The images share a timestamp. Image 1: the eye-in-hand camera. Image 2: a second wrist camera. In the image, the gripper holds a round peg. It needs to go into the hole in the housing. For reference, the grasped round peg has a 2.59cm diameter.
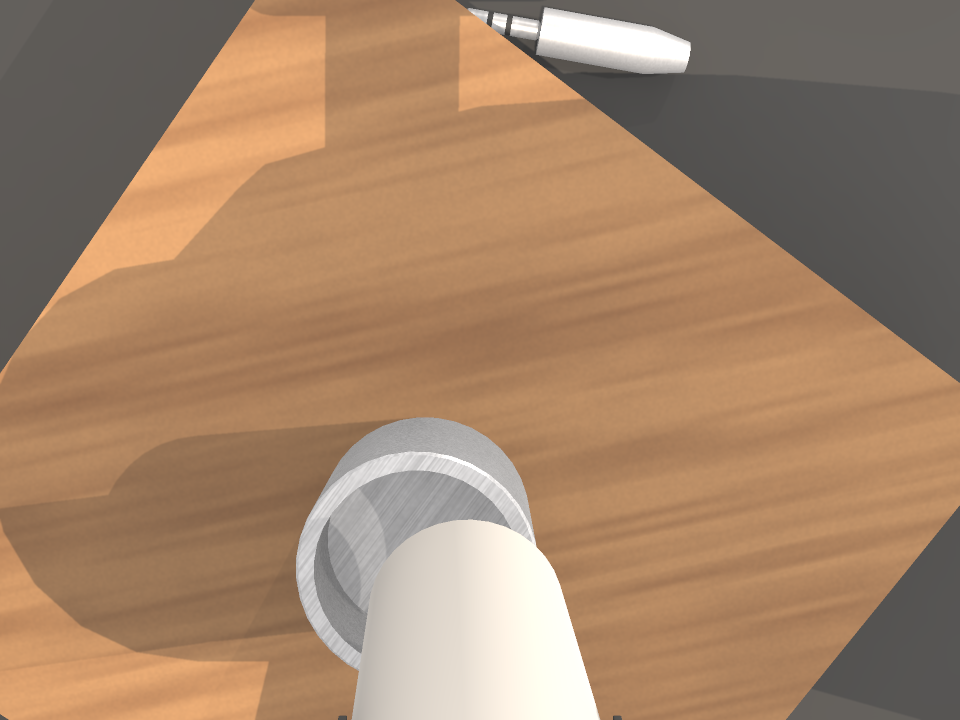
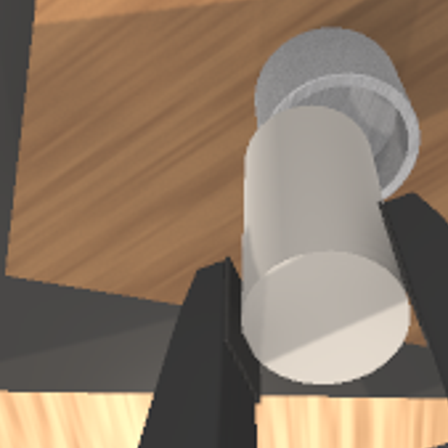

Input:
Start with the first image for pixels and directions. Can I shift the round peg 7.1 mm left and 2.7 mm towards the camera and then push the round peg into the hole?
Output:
No. Tilt the round peg's rear end 2° left and 3° towards the camera, pivoting on its tip. Then make that move, and guide it straight in.
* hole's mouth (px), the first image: [417, 571]
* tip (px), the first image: [466, 613]
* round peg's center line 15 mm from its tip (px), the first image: [470, 665]
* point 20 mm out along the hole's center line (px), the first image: [408, 626]
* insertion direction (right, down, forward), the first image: [-0.01, -0.13, 0.99]
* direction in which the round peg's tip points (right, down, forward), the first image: [-0.04, -0.18, 0.98]
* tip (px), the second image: [308, 164]
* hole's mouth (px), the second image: [340, 148]
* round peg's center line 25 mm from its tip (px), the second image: [315, 228]
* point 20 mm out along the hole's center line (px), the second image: [354, 198]
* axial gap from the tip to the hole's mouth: 7.1 mm
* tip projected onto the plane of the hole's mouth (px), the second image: [304, 147]
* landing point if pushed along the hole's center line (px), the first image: [466, 594]
